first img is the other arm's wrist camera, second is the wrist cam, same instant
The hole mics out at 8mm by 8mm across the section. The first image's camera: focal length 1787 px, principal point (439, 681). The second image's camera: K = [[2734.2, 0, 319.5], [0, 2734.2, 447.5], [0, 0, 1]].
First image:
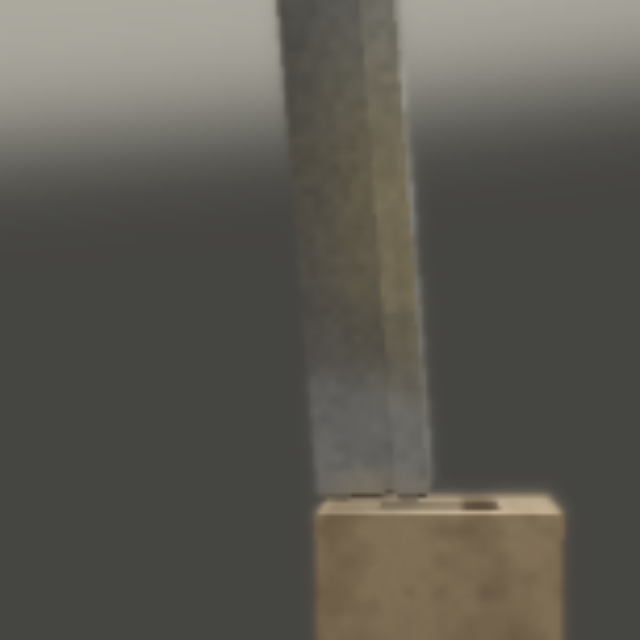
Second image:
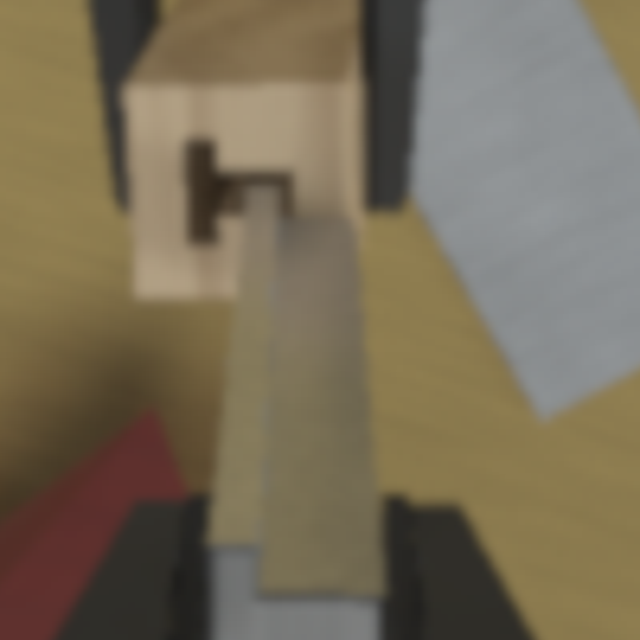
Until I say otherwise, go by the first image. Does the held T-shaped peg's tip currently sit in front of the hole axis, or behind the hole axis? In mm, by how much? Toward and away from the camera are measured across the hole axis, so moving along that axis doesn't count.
behind, 3.4 mm
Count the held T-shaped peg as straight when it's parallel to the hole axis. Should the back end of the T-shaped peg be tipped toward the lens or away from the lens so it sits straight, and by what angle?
Away from the lens, 3°
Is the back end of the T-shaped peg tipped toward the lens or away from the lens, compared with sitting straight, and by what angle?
Toward the lens, 3°
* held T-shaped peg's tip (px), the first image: (375, 494)
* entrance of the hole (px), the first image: (439, 505)
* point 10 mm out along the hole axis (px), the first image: (439, 355)
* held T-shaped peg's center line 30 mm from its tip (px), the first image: (341, 41)
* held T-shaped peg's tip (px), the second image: (301, 238)
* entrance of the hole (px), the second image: (239, 193)
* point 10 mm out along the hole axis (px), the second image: (226, 230)
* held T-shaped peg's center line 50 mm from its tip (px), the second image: (299, 433)
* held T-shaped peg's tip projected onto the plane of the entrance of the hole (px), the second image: (301, 236)
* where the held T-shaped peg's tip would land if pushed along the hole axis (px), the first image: (375, 501)
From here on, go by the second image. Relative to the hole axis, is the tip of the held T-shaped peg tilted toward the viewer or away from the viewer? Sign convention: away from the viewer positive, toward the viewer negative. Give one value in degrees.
4
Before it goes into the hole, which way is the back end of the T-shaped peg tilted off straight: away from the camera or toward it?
The back end is tilted 4° toward the camera.
